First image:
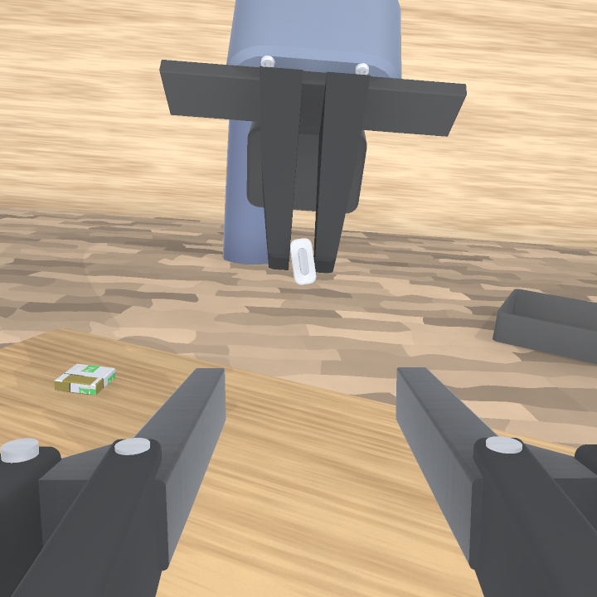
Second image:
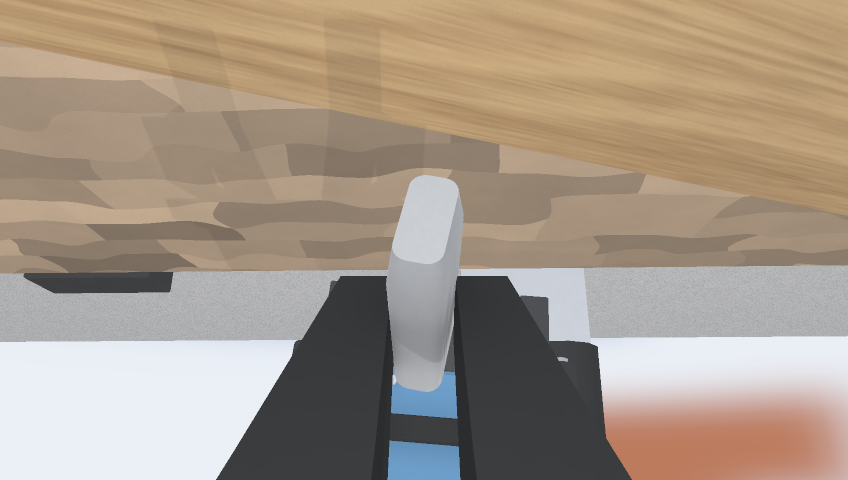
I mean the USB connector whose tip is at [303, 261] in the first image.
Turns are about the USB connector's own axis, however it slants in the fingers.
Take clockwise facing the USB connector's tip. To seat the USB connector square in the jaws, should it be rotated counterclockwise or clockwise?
Clockwise
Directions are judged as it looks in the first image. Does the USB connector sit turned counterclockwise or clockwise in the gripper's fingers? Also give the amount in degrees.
12.1° counterclockwise
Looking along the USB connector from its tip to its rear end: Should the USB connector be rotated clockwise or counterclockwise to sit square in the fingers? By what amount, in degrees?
12.1° clockwise
